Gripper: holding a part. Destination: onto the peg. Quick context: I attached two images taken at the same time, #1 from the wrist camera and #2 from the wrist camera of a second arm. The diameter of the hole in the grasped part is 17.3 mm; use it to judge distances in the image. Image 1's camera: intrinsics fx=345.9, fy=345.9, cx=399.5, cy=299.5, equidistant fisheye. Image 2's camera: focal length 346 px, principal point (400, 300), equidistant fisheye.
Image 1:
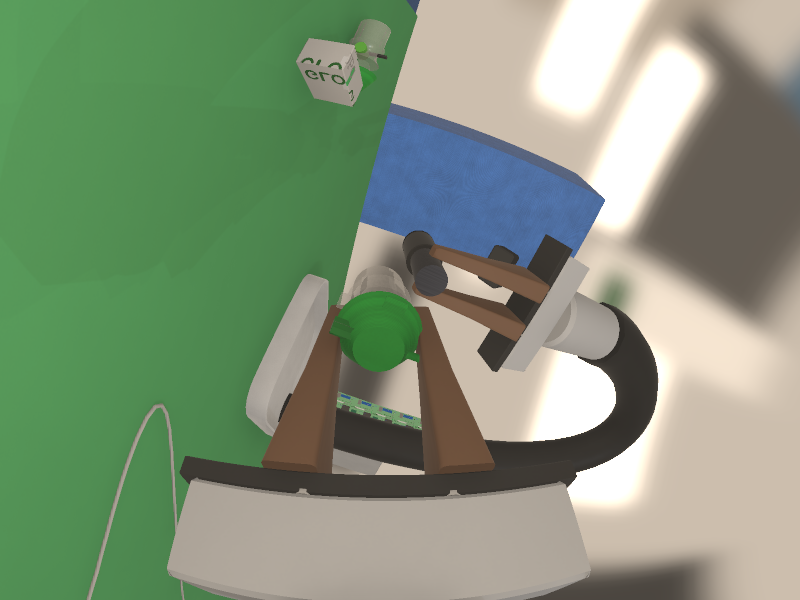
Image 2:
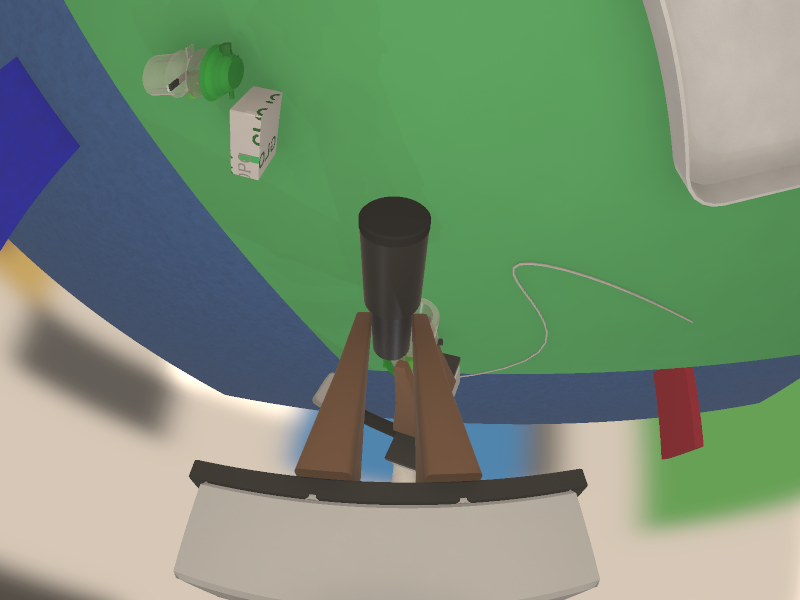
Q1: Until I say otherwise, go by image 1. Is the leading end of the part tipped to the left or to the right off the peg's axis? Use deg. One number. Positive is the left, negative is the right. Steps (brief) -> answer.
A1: Leading end at (378, 289)
50 mm back along its center line: (378, 340)
If it were straight, that would be at (376, 343)
The difference has a component of 2.2 px to the right
At about 2.84 px/mm, that's 2.2 / 2.84 = 0.8 mm
Its tail end leans asin(0.8 / 50) = 1° that way, so its leading end points to the left
=> 1

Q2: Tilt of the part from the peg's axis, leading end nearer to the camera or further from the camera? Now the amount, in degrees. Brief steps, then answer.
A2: If it were straight, the part would be seen about 22° from end-on
It's seen about 21° from end-on
Its tail end leans 22 - 21 = 1° nearer to the camera, so its leading end points further from the camera
=> Further, 1°

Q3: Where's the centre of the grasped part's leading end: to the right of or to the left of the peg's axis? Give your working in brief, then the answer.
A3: Leading end at (378, 289), peg at (431, 281)
Gap along the axis ≈ 7.3 mm
Pushed straight on, it lands at (378, 284)
Its miss has a component of 52.9 px to the left
Scale that way ≈ 2.0 px/mm
Offset = 52.9 / 2.0 = 26.4 mm
=> Left
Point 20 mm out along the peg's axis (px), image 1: (437, 296)
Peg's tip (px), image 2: (391, 344)
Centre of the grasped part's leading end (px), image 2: (416, 314)
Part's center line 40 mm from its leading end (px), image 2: (410, 354)
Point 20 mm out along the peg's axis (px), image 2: (390, 366)
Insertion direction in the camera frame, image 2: [0.03, -0.65, -0.76]
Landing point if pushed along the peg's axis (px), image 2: (417, 305)

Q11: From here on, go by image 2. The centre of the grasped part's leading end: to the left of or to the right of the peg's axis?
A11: Right

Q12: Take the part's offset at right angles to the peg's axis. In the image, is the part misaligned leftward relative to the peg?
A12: No

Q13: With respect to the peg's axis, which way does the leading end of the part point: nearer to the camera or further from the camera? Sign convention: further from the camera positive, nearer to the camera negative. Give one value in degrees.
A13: 0

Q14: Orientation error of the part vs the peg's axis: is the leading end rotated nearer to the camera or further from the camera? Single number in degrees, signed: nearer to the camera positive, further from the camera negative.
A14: 0

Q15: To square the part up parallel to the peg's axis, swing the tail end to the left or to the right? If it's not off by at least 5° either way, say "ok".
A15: ok

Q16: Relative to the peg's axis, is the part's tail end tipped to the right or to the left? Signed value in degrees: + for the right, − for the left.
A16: -1
